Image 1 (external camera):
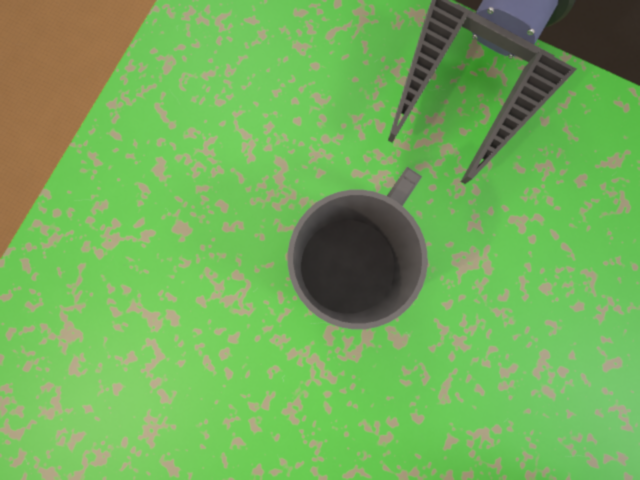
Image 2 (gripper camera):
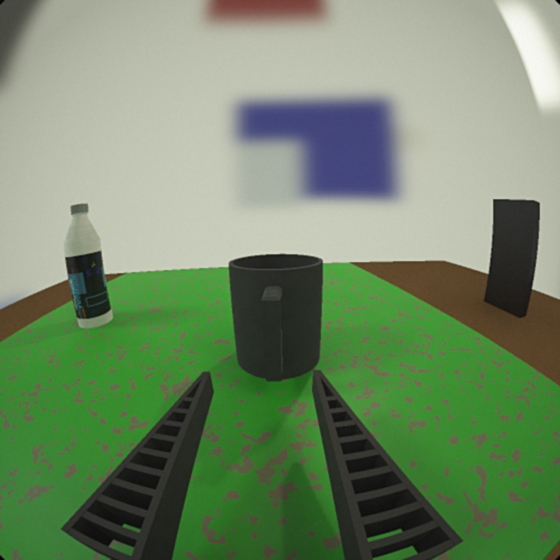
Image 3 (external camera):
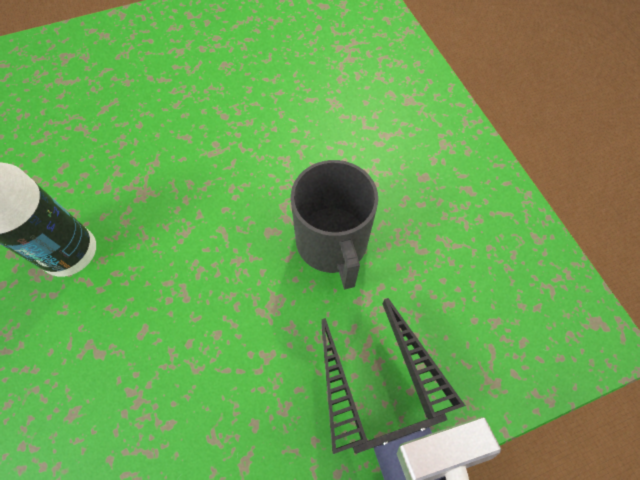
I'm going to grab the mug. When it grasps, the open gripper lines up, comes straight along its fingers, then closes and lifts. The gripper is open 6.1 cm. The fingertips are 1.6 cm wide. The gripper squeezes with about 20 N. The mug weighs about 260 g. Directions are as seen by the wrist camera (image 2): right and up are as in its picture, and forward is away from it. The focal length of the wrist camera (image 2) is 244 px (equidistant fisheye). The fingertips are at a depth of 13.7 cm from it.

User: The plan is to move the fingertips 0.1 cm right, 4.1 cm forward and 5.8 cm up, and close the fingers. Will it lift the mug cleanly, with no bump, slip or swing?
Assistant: Yes.

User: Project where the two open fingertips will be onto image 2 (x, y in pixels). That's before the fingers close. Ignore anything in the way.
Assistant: (225, 285) and (308, 283)

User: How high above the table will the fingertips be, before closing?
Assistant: 8.8 cm

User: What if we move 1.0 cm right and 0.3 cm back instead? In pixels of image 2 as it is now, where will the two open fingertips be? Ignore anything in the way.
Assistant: (226, 384) and (328, 381)

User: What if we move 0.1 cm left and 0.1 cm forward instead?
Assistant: (210, 381) and (310, 380)

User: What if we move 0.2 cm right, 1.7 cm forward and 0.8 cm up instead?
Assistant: (221, 361) and (312, 359)

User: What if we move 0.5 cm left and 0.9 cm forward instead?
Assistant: (208, 376) and (302, 375)
